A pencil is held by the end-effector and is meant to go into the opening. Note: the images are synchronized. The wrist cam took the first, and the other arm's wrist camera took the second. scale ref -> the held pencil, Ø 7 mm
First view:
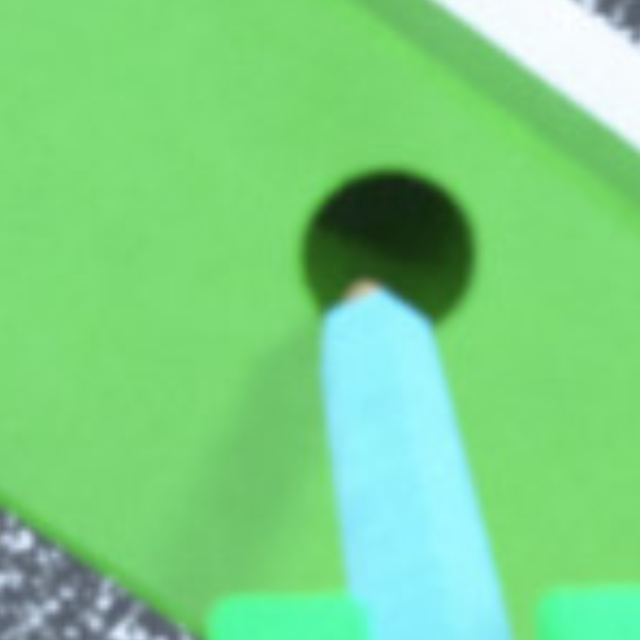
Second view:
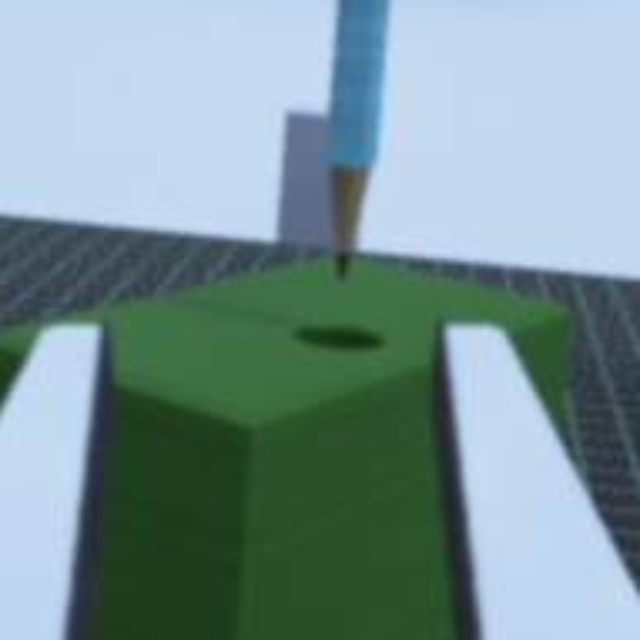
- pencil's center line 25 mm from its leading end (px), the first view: [382, 386]
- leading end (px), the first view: [362, 284]
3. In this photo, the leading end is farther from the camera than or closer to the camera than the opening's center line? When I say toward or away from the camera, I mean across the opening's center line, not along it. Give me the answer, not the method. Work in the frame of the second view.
farther
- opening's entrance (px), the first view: [388, 257]
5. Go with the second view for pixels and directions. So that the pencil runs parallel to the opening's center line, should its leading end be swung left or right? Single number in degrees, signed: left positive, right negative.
0
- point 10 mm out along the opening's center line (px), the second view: [344, 262]
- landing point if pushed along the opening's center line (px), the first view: [357, 259]
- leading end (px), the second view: [341, 280]
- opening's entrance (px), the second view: [338, 336]
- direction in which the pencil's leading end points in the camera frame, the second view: [-0.08, 1.00, 0.06]
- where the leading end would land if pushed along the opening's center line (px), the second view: [337, 331]
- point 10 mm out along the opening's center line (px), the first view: [397, 292]
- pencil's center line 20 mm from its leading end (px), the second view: [353, 133]
